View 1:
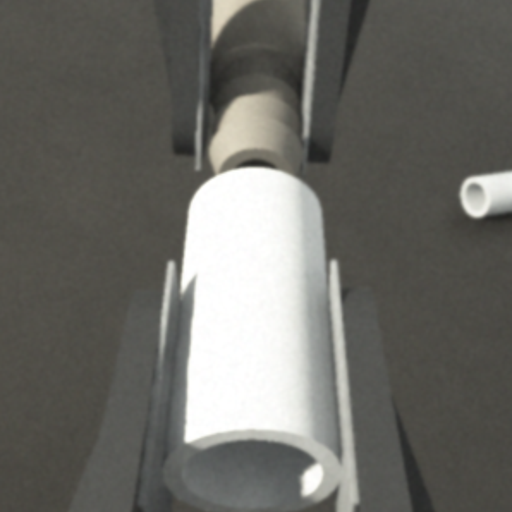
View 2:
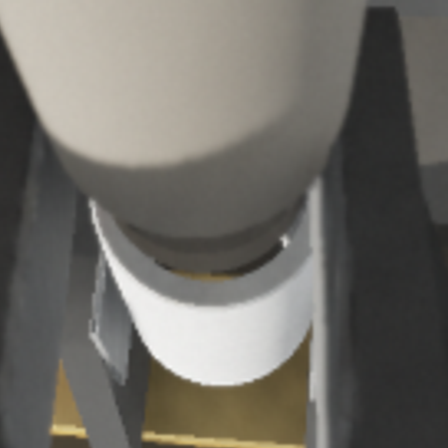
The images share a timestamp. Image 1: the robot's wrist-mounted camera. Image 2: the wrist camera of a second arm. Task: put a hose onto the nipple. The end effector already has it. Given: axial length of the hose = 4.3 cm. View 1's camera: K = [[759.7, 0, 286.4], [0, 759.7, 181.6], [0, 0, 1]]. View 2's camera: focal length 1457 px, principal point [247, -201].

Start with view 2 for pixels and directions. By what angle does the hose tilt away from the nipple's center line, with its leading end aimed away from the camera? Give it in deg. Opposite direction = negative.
0
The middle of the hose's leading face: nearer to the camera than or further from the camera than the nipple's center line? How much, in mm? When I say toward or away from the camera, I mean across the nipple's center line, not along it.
Further, 2 mm
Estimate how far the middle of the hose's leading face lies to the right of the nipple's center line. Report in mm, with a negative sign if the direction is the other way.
0
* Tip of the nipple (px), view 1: [256, 177]
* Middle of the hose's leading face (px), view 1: [256, 216]
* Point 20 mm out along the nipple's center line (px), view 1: [254, 269]
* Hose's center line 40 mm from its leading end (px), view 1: [252, 451]
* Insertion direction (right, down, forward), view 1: [-0.02, -0.66, 0.75]
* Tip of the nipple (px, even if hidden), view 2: [207, 185]
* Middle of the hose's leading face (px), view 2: [212, 182]
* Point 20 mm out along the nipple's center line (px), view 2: [214, 242]
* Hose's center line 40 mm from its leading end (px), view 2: [222, 279]
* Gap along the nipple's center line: 7 mm
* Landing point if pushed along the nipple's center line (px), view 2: [210, 159]
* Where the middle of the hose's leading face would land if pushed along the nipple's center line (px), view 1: [256, 187]
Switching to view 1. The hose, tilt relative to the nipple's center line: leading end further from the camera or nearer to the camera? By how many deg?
0 deg
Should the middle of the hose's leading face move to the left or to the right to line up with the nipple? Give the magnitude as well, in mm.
0 mm
